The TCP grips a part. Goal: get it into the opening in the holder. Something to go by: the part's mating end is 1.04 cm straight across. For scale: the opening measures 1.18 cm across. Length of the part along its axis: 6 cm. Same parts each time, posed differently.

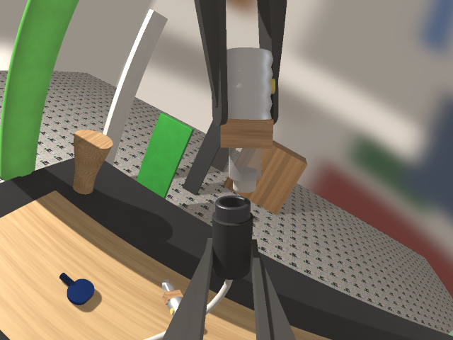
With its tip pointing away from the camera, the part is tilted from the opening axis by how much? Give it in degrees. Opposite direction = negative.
0
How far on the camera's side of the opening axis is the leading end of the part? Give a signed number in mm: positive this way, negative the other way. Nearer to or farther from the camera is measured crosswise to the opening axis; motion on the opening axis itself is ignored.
-1.8
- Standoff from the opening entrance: 5.6 mm

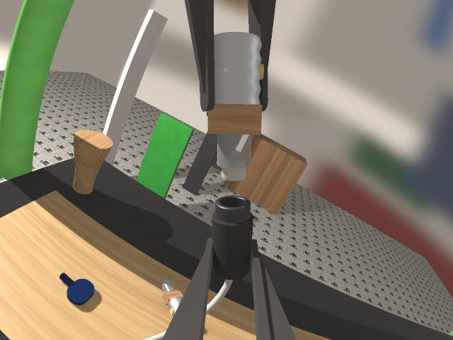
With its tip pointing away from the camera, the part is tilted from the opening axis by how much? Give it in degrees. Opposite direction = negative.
0
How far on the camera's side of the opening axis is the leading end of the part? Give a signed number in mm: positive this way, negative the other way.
0.0
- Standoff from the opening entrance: 11.4 mm

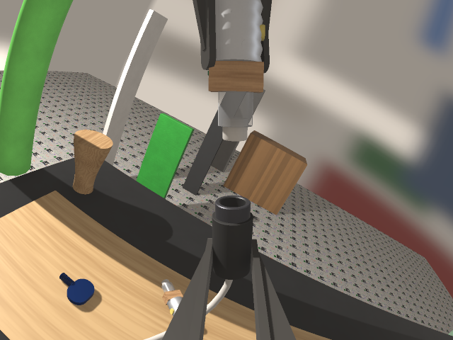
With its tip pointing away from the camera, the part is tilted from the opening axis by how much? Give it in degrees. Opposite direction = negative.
0
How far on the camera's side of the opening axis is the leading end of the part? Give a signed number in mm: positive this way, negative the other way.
+0.5
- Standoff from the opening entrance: 28.2 mm

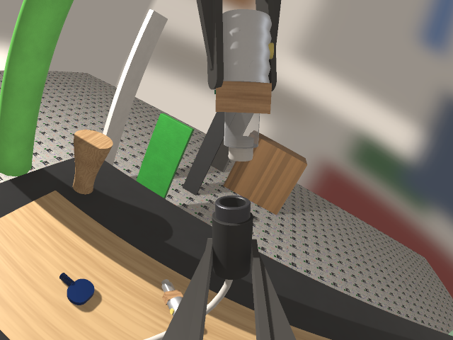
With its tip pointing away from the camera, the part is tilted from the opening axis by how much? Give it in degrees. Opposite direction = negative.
+2
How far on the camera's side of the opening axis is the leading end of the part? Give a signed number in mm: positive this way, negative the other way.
+0.9
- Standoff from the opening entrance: 20.2 mm
